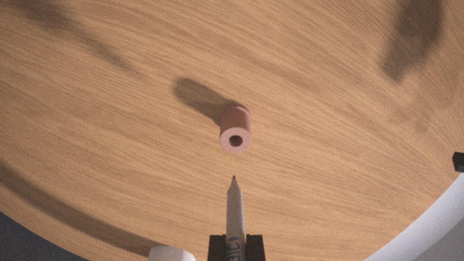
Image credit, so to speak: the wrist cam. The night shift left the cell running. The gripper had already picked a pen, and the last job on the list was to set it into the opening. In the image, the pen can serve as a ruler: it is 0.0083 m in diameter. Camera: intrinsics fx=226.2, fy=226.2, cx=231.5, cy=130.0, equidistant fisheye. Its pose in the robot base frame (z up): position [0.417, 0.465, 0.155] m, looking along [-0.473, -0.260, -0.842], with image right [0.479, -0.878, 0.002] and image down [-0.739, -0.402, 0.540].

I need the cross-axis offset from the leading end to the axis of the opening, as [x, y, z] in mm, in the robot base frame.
[10.3, 4.2, 0.0]
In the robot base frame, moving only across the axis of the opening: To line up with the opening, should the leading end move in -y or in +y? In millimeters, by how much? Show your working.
Move right ≈ 1.5 mm, along [0.50, -0.87, 0.00]
Move away from the camera ≈ -11.0 mm, along [-0.87, -0.50, 0.00]
y: 1.5 × -0.87 + -11.0 × -0.5 = 4.2 mm
Answer: +y, 4.2 mm
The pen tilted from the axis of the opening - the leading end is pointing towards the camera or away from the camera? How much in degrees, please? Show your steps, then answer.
If it were straight, the pen would be seen about 44° from end-on
It's seen about 32° from end-on
Its back end leans 44 - 32 = 12° towards the camera, so its leading end points away from the camera
Answer: Away, 12 degrees
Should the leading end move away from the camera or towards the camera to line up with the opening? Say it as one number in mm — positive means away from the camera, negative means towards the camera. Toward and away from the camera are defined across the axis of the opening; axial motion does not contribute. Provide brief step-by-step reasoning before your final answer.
Leading end at (234, 175), opening at (235, 141)
Gap along the axis ≈ 22.2 mm
Pushed straight in, it lands at (233, 153)
Its miss has a component of 12.7 px away from the camera
Scale that way ≈ 1.16 px/mm
Offset = 12.7 / 1.16 = 10.9 mm
Answer: -10.9
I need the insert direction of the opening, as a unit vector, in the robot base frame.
[0.00, 0.00, -1.00]
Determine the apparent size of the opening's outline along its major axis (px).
14 px
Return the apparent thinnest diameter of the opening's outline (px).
12 px
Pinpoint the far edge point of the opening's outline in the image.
(235, 146)
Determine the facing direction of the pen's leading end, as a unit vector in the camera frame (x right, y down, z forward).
[-0.01, -0.36, 0.93]
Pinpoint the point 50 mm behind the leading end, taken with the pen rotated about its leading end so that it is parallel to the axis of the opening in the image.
(234, 246)
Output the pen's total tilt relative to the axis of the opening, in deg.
12 degrees
